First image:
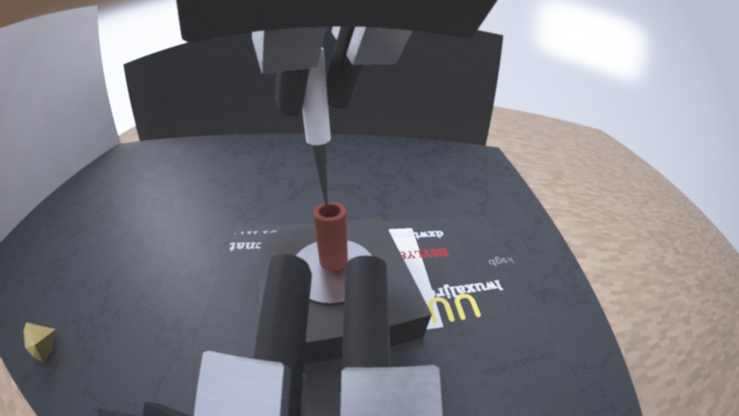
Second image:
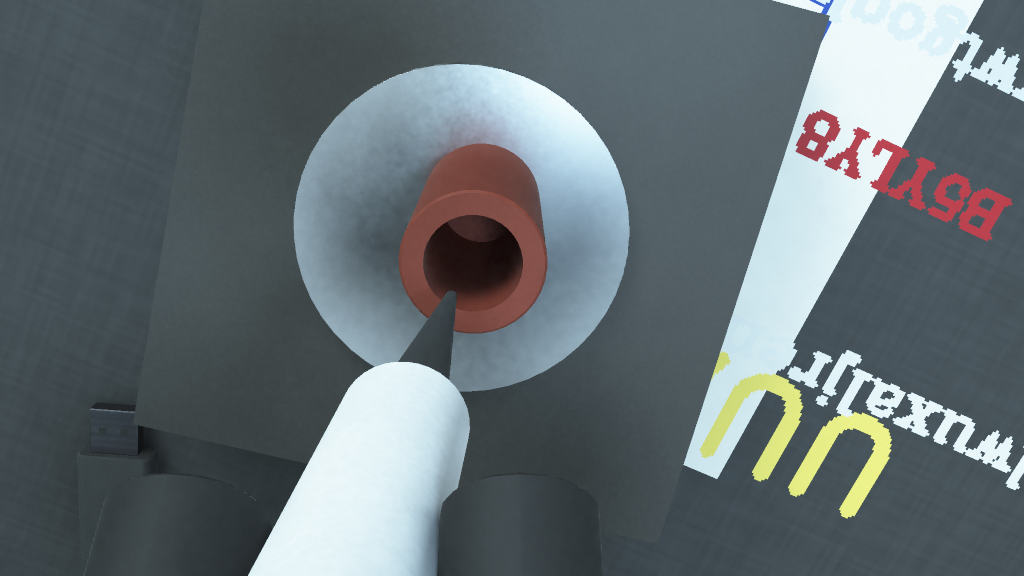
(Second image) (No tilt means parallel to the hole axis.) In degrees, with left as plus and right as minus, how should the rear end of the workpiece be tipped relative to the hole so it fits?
-2.8°
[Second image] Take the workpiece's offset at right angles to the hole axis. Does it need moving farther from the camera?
No.
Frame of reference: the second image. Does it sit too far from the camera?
Yes.
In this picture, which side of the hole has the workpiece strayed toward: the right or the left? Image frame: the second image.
It has strayed toward the left.
